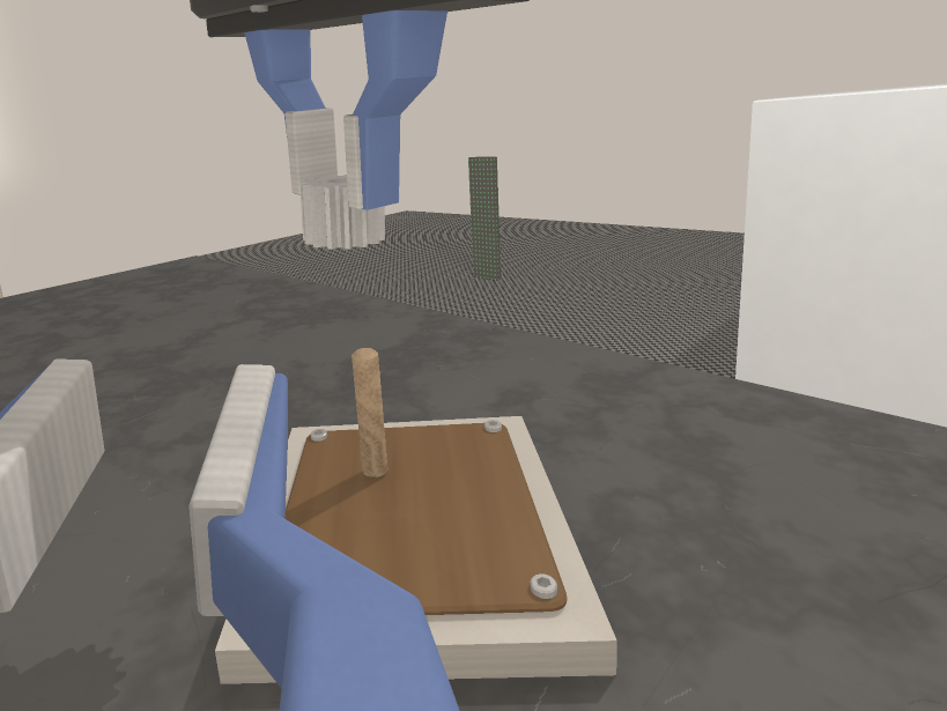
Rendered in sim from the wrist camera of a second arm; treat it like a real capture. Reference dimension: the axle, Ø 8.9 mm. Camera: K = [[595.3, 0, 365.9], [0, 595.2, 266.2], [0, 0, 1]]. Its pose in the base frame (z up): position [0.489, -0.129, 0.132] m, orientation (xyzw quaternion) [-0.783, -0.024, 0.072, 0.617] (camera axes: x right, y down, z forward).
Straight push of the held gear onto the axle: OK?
No. Swing the held gear's rear end 3° left and 4° away from the camera, pivoting on its lower end. Move the held gear 3.1 mm right and 2.6 mm away from the camera. Then push it straight on.
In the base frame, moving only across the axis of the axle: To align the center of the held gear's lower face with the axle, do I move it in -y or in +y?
+y
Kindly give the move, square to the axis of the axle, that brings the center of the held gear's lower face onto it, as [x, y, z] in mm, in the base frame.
[2.7, 3.1, 0.0]
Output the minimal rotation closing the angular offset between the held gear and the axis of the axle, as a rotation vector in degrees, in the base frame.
[-3, -3, 0]
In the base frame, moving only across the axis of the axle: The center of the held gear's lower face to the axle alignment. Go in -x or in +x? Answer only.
+x
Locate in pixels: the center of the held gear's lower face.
(344,238)
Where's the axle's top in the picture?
(364,351)
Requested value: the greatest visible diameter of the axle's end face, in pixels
19
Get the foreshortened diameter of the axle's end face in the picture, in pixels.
7
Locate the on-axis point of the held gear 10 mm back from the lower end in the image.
(343,207)
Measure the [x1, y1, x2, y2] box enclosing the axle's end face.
[355, 347, 373, 354]
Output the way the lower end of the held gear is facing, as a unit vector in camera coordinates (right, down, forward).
[0.03, 0.96, 0.29]
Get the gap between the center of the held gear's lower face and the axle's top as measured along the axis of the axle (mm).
39.2
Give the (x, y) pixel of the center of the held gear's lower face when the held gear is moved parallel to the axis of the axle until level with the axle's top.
(355,354)
